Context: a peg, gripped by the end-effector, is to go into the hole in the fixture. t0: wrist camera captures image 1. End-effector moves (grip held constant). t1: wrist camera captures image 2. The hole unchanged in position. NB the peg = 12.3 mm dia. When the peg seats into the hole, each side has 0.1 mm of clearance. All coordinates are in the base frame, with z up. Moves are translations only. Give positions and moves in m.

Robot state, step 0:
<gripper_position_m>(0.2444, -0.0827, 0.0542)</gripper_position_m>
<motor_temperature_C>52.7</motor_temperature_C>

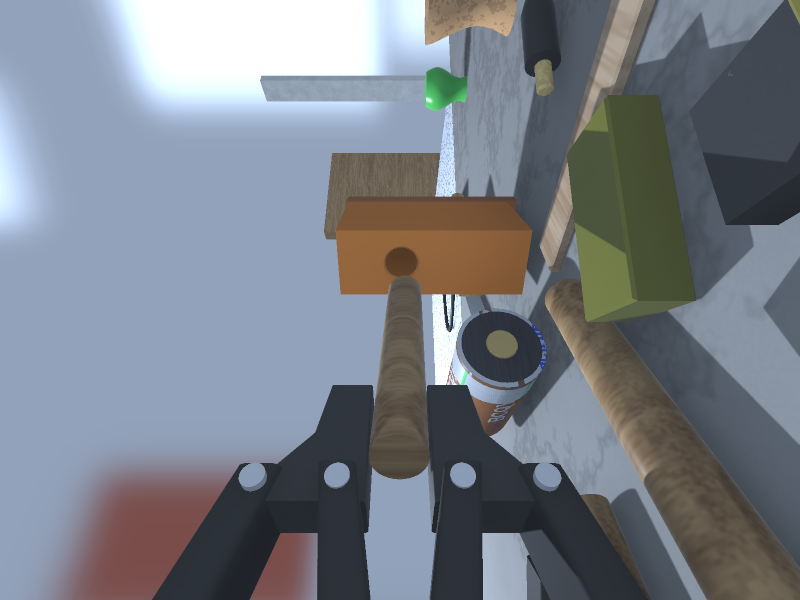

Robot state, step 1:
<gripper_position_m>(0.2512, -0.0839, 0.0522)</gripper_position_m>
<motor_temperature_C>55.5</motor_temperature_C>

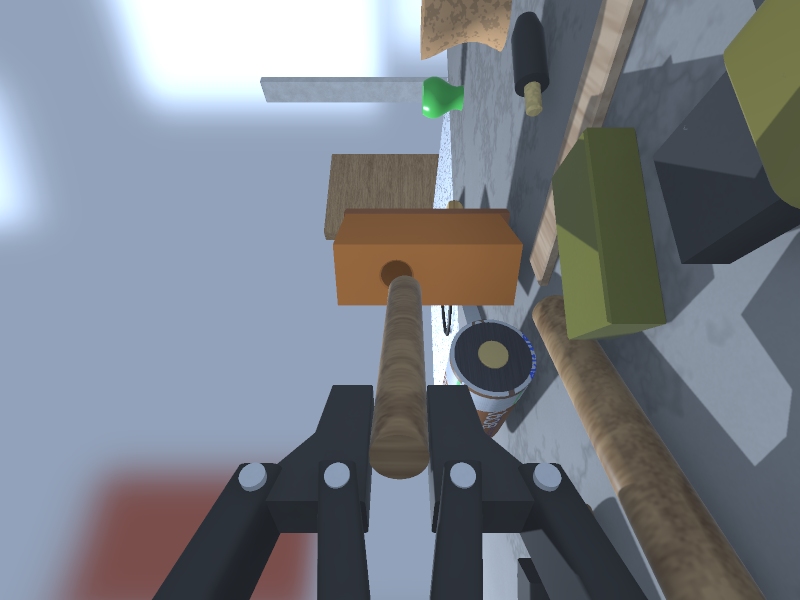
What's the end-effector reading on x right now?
0.2512 m
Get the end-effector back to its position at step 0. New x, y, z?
(0.2444, -0.0827, 0.0542)
